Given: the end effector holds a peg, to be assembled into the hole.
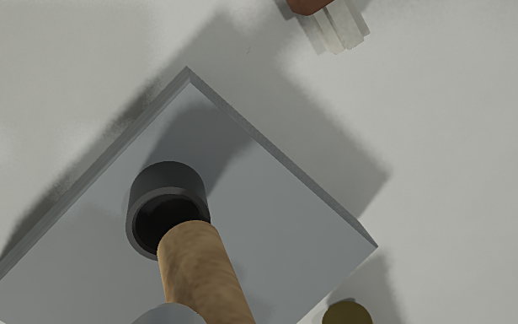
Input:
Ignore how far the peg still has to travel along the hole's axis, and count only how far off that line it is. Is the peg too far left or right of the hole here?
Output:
right

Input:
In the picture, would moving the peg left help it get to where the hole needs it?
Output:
Yes

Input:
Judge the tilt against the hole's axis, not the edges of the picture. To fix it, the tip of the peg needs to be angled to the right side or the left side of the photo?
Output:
It needs to be angled to the right side.

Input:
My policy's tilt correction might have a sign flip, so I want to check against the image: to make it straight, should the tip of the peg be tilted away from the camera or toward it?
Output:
The tip should be tilted away from the camera.

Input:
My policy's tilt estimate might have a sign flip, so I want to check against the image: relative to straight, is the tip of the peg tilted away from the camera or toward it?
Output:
The tip is tilted toward the camera.

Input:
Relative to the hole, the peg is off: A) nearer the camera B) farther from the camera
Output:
B
